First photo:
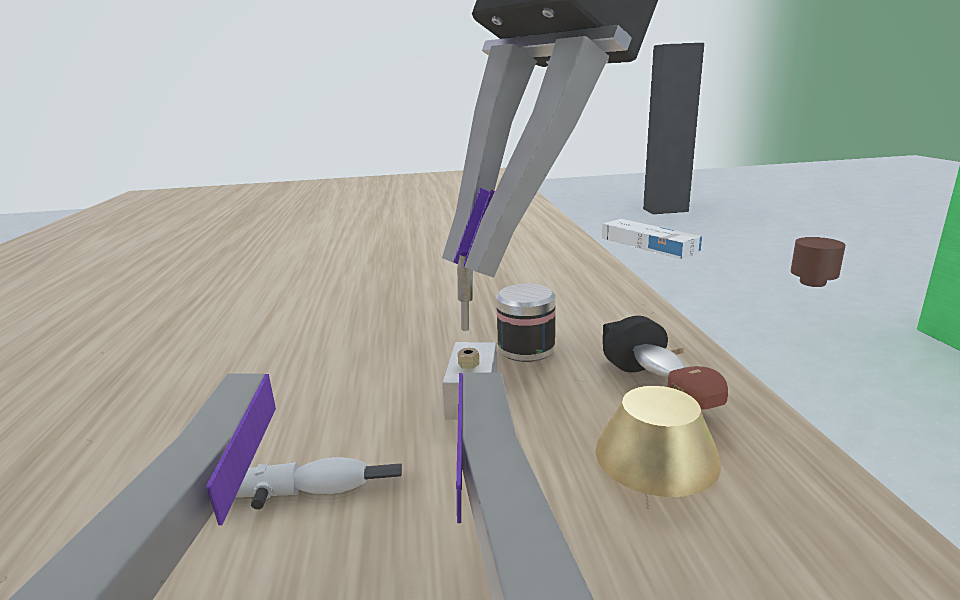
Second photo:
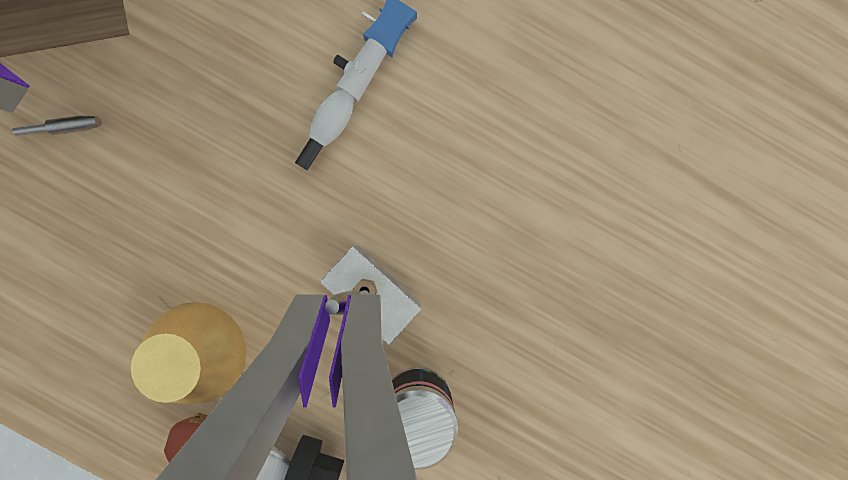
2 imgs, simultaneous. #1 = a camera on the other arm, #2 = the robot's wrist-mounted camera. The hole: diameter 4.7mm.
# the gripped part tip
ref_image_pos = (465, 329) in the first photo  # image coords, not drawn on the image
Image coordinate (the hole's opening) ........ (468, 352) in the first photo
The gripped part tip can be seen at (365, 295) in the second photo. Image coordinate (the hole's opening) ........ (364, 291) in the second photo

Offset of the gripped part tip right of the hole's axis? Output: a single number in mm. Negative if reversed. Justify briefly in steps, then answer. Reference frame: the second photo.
Tip at (365, 295), hole at (364, 291)
Gap along the axis ≈ 11.6 mm
Pushed straight in, it lands at (368, 291)
Its miss has a component of 3.9 px right
Scale that way ≈ 2.23 px/mm
Offset = 3.9 / 2.23 = 1.7 mm
Answer: 1.7

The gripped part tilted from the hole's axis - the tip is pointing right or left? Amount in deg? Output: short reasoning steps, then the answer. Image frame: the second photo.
Tip at (365, 295)
30 mm back along its center line: (342, 303)
If it were straight, that would be at (354, 306)
The difference has a component of 12.2 px left
At about 2.84 px/mm, that's 12.2 / 2.84 = 4.3 mm
Its tail end leans asin(4.3 / 30) = 8° that way, so its tip points right
Answer: 8° right

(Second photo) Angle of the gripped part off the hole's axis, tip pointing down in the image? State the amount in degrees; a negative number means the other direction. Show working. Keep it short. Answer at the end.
Tip at (365, 295)
30 mm back along its center line: (342, 303)
If it were straight, that would be at (354, 306)
The difference has a component of 3.1 px up in the image
At about 2.83 px/mm, that's 3.1 / 2.83 = 1.1 mm
Its tail end leans asin(1.1 / 30) = 2° that way, so its tip points down in the image
Answer: 2

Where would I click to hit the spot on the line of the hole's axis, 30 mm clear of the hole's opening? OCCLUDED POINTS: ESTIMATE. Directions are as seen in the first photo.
(465, 296)

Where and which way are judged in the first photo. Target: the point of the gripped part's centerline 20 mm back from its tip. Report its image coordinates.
(465, 294)

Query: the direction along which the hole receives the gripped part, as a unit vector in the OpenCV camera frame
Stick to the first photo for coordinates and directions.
[0.04, 0.93, 0.37]

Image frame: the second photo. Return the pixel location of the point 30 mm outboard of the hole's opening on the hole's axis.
(354, 301)

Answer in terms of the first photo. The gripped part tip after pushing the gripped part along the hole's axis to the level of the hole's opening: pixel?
(466, 350)
